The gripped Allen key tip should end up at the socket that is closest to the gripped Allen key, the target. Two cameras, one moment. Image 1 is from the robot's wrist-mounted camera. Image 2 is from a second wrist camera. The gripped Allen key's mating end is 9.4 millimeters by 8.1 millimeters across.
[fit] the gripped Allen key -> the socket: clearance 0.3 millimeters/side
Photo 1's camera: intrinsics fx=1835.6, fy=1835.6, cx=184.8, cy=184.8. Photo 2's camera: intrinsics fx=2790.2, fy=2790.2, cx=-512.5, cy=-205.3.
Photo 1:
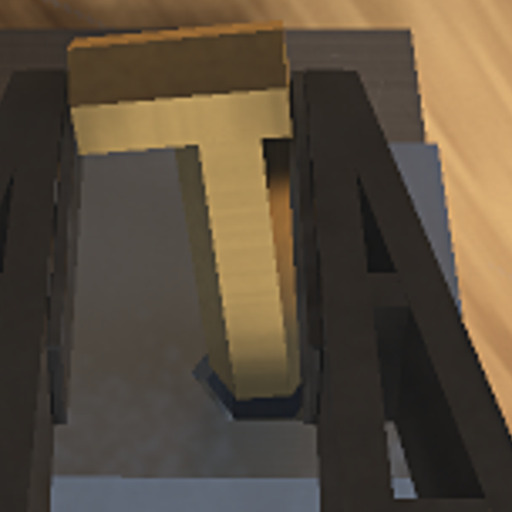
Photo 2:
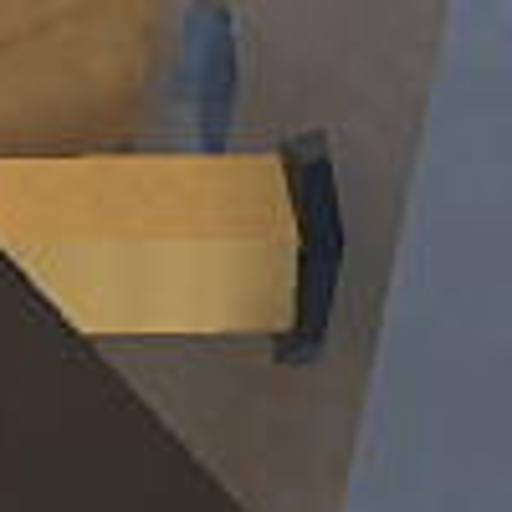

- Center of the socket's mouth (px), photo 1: (263, 372)
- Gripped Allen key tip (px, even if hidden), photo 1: (263, 365)
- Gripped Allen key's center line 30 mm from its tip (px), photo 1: (229, 108)
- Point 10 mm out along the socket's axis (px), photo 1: (266, 294)
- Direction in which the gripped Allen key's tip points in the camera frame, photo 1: [0.12, 0.73, 0.68]
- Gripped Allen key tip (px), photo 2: (285, 245)
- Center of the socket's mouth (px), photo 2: (299, 248)
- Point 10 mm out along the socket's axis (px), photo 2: (91, 230)
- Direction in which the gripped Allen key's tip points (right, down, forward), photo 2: [1.00, -0.02, -0.02]
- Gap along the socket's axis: 0.6 mm
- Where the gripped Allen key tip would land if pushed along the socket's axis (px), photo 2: (297, 246)
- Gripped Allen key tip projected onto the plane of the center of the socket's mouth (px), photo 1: (263, 370)
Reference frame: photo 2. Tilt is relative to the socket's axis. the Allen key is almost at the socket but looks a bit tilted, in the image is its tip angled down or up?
its tip is angled up.
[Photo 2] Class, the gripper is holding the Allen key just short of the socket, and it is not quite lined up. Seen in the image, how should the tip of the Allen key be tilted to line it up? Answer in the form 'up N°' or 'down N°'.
down 6°
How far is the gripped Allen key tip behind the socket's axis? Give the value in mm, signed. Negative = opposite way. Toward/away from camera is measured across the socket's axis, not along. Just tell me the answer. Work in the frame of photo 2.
0.2
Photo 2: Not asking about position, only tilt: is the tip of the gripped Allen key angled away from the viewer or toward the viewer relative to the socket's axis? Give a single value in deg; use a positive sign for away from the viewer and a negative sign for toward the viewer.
-3
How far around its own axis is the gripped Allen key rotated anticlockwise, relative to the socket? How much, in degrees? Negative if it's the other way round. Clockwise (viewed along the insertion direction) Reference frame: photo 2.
0
